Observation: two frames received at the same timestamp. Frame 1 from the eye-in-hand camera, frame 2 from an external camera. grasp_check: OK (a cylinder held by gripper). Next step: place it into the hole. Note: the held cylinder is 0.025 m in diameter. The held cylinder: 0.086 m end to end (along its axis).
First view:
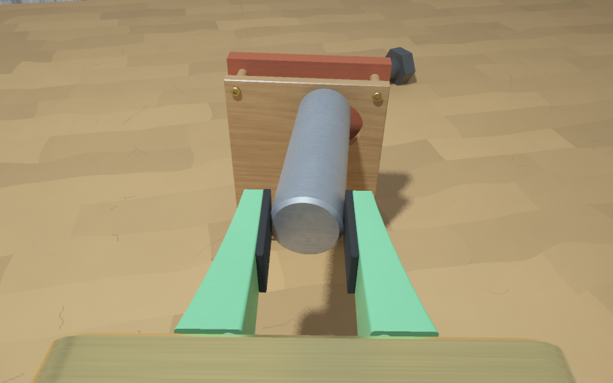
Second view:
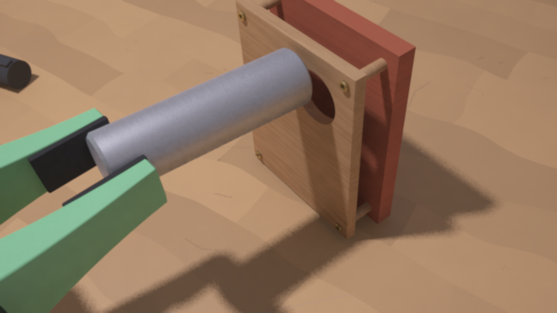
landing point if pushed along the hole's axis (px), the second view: (304, 70)
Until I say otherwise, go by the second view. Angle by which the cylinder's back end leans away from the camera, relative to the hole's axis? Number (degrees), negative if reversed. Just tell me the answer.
1
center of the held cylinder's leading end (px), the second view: (295, 75)
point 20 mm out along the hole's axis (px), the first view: (336, 148)
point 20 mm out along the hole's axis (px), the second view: (277, 118)
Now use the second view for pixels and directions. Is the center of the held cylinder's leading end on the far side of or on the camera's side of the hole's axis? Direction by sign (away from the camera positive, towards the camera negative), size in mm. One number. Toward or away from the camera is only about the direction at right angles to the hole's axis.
-3
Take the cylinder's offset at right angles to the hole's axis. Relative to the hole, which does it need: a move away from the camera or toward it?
away
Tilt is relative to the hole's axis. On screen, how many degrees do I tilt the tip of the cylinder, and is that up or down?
3°, up
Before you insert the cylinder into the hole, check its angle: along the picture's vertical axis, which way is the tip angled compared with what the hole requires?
Down
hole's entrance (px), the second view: (314, 97)
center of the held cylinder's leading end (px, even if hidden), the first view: (324, 112)
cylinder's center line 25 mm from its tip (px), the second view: (245, 99)
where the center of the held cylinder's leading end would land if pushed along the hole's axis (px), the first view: (324, 107)
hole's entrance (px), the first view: (336, 126)
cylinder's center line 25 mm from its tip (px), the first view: (320, 138)
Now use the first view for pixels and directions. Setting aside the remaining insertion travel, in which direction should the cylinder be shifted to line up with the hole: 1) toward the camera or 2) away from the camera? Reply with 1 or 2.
2
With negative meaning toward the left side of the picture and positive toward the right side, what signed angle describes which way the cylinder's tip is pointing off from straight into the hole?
+3°
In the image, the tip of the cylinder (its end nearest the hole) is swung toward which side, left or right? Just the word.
right
